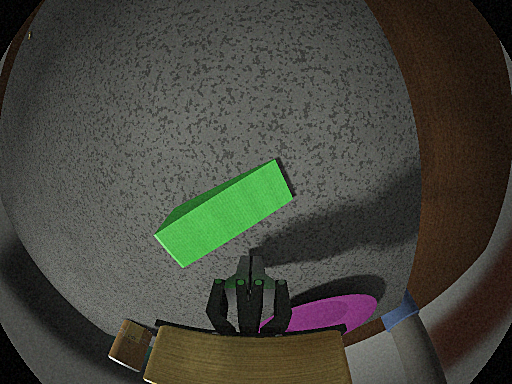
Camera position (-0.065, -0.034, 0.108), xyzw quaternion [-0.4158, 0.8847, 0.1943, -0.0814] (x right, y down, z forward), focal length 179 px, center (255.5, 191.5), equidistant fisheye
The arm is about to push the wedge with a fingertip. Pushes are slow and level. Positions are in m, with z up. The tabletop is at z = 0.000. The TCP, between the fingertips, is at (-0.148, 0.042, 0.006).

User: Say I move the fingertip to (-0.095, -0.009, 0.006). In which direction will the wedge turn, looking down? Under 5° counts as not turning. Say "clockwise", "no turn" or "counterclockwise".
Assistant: counterclockwise
